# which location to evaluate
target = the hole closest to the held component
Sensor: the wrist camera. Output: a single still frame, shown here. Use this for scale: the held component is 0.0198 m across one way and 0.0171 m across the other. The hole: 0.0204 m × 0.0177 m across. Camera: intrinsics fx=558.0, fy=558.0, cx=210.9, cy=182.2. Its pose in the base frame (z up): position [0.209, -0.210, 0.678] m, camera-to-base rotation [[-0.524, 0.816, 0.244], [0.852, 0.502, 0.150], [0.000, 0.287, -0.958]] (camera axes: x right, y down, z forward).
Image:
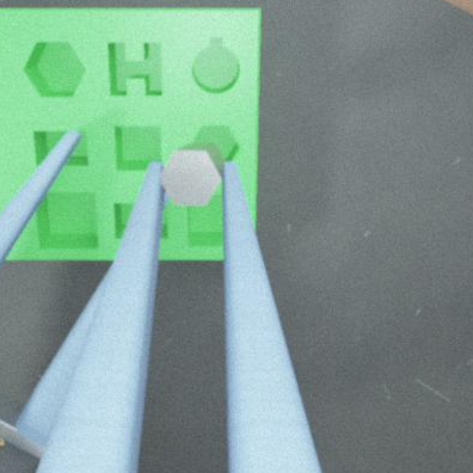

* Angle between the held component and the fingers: 32°
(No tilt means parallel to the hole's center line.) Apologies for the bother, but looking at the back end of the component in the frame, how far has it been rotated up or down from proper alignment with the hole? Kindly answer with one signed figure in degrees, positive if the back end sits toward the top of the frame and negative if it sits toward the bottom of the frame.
+9°
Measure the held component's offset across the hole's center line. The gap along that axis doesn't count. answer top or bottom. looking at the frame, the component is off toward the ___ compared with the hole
bottom
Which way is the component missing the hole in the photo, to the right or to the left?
It's missing it to the left.
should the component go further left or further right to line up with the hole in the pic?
further right
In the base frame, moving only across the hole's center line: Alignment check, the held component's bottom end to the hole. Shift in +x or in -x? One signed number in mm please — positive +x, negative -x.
-4.2
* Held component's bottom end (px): [202, 165]
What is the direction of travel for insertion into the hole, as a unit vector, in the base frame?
[0.00, 0.00, -1.00]
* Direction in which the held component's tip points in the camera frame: [0.08, -0.13, 0.99]
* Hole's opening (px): [215, 148]
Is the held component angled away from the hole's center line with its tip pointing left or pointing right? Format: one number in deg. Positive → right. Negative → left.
5
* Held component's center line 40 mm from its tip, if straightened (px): [200, 197]
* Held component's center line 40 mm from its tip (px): [190, 177]
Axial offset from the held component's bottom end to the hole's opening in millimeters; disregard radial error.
Hard to tell when looking along the axis: roughly 9 to 34 mm. A side view would settle it.
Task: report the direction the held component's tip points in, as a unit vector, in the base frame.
[0.09, 0.15, -0.98]
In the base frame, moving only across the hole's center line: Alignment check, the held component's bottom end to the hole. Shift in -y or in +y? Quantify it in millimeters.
+y, 3.6 mm
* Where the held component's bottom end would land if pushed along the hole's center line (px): [203, 152]
